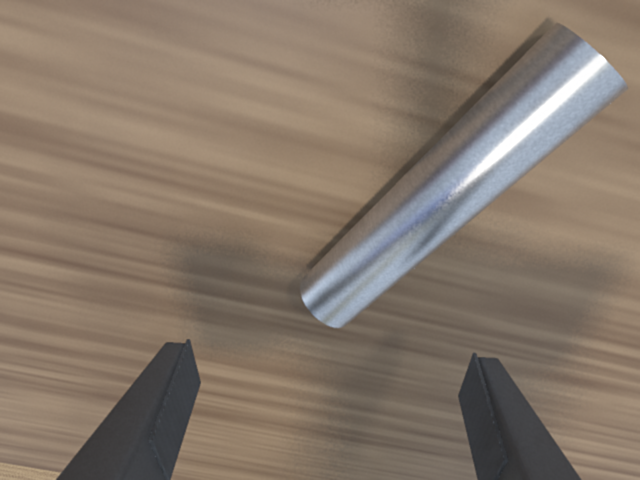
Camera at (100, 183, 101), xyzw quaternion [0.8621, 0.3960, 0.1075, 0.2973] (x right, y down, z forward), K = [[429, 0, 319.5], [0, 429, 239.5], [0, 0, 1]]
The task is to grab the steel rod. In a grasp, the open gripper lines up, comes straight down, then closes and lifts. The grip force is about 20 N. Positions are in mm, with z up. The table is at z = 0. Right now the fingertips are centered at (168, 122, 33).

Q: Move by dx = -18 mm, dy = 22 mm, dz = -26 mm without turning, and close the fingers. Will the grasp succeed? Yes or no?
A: Yes
